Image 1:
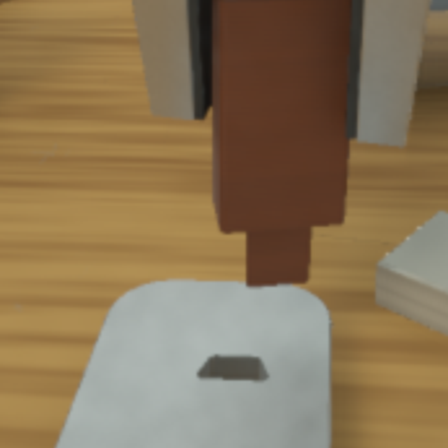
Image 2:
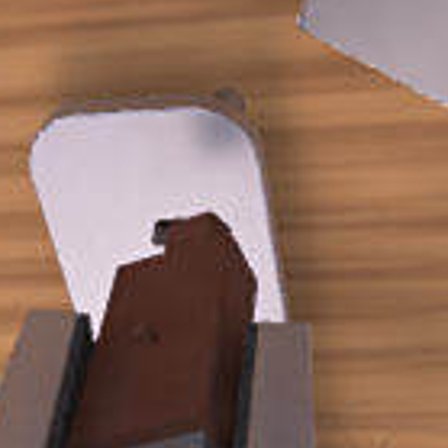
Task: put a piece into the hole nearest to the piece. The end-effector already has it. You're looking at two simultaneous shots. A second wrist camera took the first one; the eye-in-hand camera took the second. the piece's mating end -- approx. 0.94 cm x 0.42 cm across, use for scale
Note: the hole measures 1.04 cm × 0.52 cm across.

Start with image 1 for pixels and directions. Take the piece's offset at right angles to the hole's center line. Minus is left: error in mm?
6.5 mm
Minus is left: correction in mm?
-6.5 mm
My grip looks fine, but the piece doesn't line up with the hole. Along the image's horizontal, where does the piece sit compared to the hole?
To the right of it.
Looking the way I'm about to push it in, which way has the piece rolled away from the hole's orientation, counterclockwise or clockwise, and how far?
Counterclockwise, 15°.
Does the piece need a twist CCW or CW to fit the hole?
It needs a 15° twist CW.
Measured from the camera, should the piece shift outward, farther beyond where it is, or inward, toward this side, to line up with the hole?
Inward
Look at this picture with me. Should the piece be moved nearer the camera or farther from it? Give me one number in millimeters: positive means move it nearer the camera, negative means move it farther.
+7.0 mm
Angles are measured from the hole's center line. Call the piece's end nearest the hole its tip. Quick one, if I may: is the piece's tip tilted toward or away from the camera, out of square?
Away
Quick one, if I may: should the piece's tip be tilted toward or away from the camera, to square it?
Toward
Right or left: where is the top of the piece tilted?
right
